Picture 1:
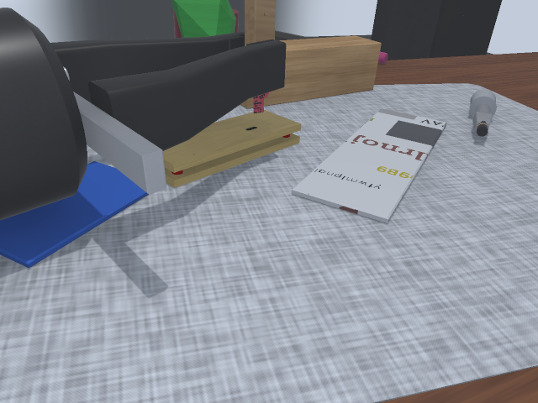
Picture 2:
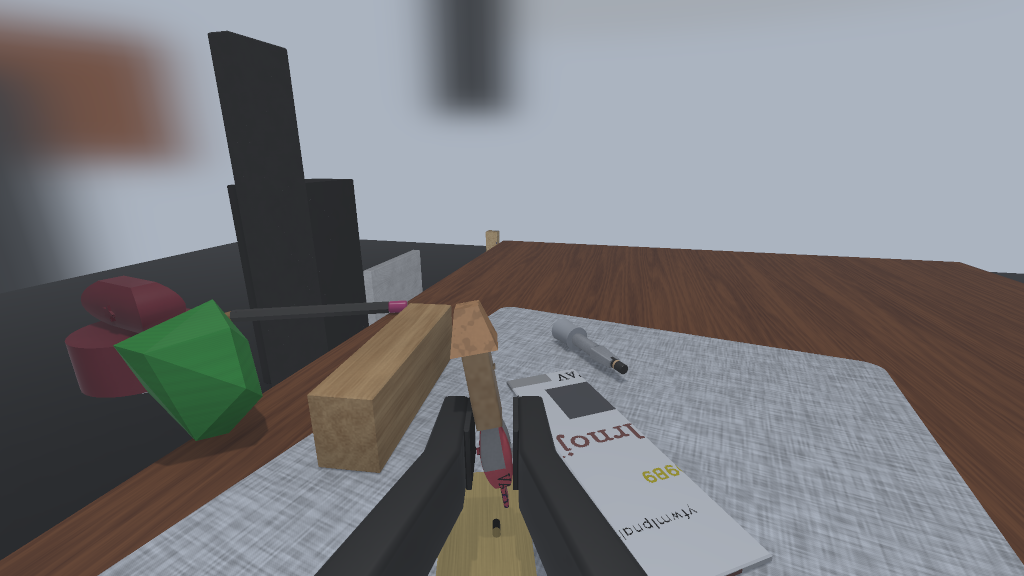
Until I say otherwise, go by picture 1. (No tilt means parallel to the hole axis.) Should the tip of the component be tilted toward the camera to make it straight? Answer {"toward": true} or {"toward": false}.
{"toward": false}
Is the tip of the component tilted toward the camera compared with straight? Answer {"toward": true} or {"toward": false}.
{"toward": true}
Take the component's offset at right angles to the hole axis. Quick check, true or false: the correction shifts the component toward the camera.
False
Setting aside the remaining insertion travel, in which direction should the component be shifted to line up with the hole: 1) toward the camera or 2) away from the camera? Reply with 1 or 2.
2
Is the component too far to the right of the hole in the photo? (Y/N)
Y
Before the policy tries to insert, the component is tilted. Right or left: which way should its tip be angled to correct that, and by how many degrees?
Left, 2 degrees
